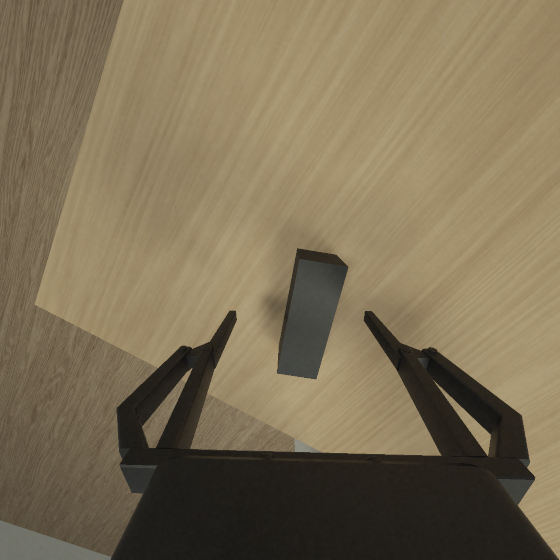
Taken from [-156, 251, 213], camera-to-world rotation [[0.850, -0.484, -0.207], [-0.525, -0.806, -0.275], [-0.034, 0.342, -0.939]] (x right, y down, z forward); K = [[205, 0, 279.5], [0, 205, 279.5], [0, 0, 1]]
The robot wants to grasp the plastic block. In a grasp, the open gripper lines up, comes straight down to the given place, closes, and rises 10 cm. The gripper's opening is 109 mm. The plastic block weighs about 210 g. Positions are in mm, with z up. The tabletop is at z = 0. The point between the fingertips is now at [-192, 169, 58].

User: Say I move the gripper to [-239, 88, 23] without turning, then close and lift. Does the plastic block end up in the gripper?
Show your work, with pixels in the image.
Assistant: Open fingertips: [252, 370] and [345, 371]
Their height above the table: 23 mm
Way in: clear.
Between the pads: nothing. They close 6 mm to the side of it.
Answer: No.

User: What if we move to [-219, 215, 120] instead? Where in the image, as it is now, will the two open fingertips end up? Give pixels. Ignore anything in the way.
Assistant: [122, 332] and [323, 333]

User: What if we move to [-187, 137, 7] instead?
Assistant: [267, 312] and [364, 312]

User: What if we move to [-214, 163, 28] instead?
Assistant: [229, 314] and [336, 314]

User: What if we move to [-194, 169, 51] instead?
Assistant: [236, 312] and [359, 312]

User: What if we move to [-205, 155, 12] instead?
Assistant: [244, 309] and [343, 309]

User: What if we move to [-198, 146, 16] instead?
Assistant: [253, 314] and [354, 314]

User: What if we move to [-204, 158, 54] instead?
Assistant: [234, 328] and [355, 329]

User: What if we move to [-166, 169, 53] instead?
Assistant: [262, 299] and [390, 299]
